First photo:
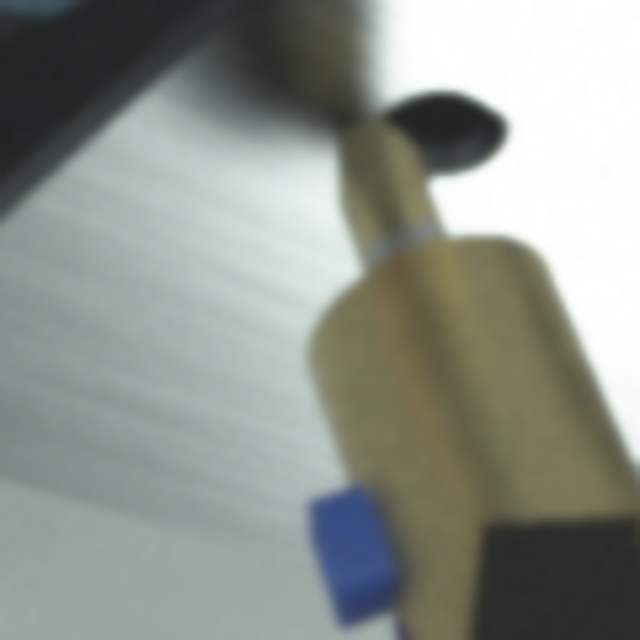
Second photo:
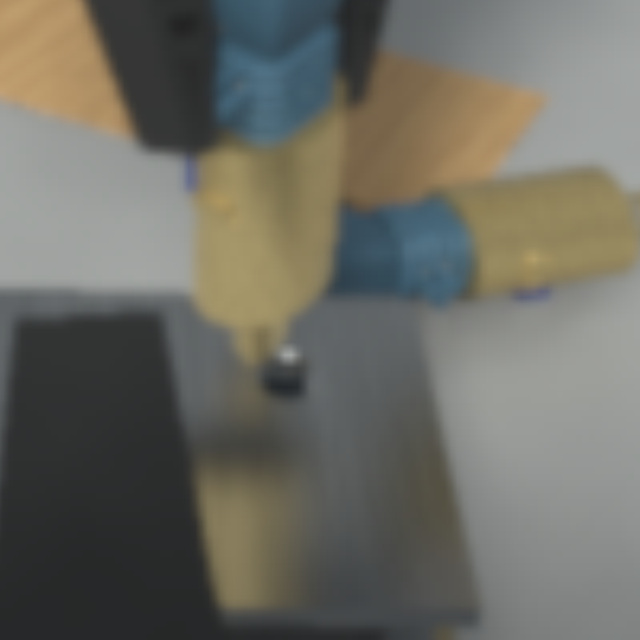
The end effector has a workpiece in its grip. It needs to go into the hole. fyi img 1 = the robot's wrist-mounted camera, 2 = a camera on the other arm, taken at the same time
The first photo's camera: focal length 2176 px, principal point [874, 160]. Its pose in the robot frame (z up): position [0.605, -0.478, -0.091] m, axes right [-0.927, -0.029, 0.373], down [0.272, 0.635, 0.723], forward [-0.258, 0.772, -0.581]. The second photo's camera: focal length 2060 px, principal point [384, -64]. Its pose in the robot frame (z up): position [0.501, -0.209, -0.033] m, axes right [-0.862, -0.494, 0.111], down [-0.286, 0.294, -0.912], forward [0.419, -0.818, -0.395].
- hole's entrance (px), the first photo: [445, 133]
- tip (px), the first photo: [364, 145]
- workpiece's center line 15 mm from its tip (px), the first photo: [452, 372]
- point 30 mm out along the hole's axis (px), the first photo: [602, 571]
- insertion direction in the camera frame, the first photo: [-0.37, -0.72, 0.58]
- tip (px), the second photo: [259, 350]
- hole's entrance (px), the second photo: [284, 375]
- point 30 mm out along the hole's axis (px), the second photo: [309, 147]
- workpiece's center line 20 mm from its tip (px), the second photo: [265, 220]
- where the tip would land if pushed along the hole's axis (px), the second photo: [259, 354]
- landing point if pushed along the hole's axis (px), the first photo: [362, 138]

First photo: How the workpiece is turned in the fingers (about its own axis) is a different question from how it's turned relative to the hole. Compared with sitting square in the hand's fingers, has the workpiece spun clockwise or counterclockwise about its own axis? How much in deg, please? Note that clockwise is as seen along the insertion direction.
1° counterclockwise

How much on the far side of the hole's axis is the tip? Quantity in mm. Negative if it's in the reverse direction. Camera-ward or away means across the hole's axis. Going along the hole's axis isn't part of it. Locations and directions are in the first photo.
-1.9

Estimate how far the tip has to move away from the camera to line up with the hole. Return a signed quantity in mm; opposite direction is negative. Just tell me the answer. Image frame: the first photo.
1.9

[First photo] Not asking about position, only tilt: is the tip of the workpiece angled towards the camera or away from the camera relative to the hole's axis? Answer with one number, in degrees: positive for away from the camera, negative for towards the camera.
-10

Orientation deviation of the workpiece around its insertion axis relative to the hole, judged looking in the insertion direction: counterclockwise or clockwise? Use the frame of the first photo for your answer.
clockwise

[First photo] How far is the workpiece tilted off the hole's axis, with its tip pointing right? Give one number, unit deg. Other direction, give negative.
-2

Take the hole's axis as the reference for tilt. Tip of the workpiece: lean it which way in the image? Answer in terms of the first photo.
Right

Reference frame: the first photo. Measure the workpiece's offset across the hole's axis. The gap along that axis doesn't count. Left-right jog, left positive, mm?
-4.4 mm

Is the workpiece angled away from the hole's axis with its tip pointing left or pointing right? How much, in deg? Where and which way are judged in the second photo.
2° right

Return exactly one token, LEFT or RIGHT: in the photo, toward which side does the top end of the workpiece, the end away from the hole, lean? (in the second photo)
LEFT
